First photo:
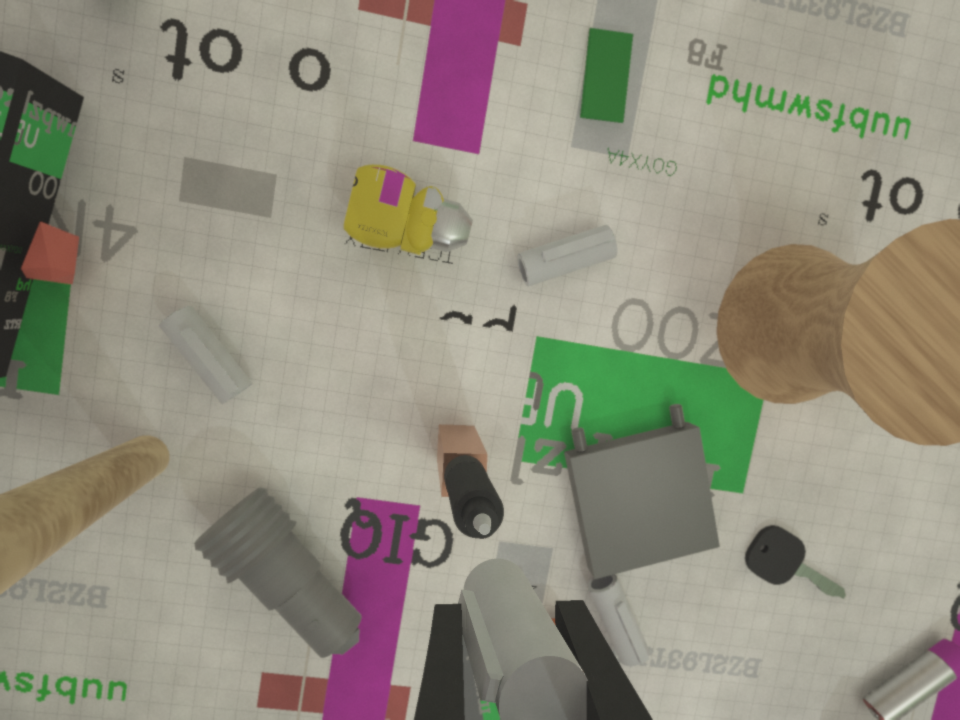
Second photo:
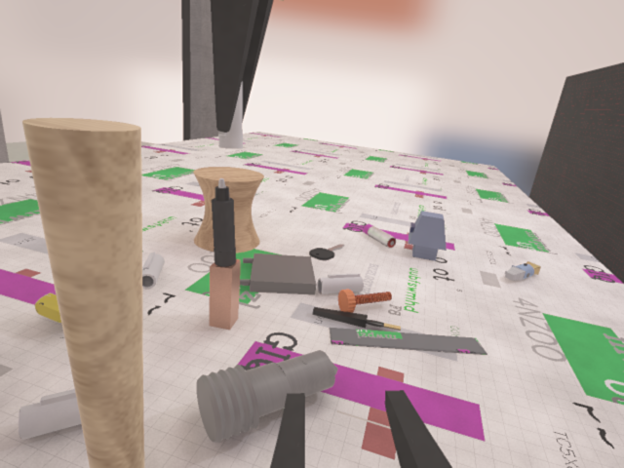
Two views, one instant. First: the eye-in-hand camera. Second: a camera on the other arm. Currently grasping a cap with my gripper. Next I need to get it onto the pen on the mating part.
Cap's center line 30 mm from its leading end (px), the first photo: [530, 669]
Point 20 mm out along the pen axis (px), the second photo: [220, 147]
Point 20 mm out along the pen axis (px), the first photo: [495, 559]
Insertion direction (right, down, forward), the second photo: [-0.04, 0.94, 0.33]
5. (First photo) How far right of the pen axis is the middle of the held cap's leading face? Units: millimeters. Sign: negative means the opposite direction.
-2.3
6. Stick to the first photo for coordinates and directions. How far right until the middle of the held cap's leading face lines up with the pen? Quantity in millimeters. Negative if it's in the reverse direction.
2.3
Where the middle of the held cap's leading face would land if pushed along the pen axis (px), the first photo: [484, 556]
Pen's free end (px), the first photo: [484, 529]
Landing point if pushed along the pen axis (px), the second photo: [232, 179]
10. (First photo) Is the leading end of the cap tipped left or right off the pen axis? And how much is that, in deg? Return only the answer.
Left, 3 degrees
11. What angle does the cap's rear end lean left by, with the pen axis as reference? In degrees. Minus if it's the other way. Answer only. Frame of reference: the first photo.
-3
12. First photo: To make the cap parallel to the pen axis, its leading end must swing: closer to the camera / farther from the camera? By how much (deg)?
Farther, 1 degree
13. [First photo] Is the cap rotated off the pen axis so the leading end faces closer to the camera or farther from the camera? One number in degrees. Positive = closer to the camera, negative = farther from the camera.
1
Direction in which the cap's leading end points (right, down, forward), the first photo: [-0.15, -0.04, 0.99]
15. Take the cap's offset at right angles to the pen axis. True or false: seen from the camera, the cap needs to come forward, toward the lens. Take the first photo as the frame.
True
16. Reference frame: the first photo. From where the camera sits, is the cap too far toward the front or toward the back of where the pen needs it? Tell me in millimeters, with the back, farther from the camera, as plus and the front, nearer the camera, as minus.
+6.5 mm
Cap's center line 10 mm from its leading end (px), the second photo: [230, 131]
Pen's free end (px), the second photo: [221, 179]
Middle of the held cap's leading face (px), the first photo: [495, 590]
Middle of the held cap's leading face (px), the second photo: [230, 147]
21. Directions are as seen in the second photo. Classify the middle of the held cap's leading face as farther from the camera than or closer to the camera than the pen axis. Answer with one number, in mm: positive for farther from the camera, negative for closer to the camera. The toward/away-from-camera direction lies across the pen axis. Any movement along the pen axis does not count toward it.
-2.4
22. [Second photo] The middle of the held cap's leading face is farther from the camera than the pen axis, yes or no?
No
